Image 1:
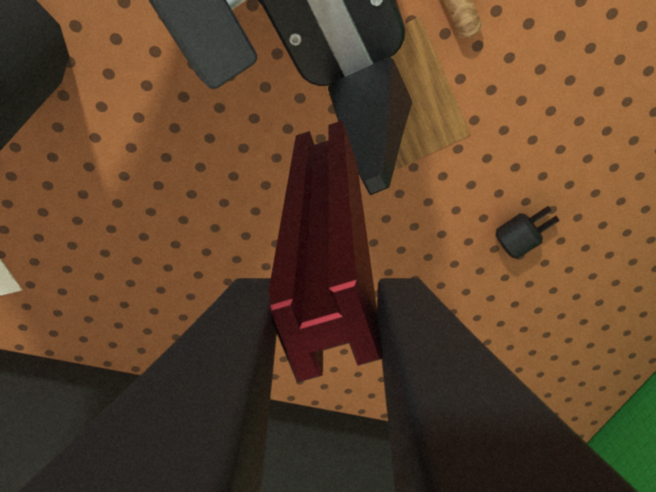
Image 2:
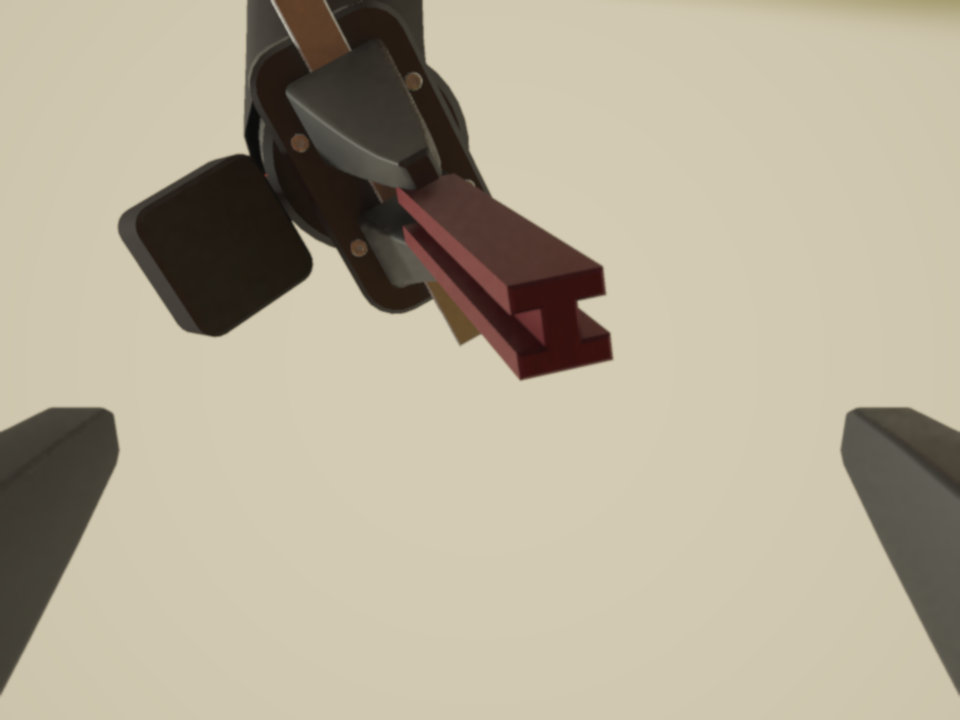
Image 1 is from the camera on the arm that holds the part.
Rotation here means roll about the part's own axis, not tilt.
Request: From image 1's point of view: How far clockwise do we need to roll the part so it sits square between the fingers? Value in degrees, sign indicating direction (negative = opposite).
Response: +18
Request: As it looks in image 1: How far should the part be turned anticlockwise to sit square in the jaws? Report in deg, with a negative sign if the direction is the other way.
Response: -18
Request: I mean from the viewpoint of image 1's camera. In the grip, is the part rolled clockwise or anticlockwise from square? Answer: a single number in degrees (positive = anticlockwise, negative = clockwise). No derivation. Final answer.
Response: +18
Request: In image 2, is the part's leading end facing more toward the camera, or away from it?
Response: toward
